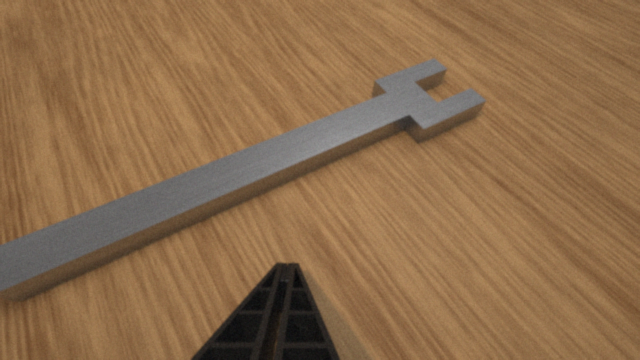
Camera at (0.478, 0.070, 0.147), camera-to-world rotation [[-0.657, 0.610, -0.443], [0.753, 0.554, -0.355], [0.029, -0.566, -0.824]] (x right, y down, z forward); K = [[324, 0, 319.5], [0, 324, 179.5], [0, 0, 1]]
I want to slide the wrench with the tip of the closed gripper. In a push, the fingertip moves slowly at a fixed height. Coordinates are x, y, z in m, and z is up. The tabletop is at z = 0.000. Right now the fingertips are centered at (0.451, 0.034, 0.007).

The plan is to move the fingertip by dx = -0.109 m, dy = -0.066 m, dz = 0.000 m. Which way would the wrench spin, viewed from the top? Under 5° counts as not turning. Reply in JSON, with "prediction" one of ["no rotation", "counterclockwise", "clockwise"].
{"prediction": "counterclockwise"}

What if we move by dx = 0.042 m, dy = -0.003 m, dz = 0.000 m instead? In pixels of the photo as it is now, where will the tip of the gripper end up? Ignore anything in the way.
(203, 354)

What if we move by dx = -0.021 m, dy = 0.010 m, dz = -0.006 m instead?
(335, 263)
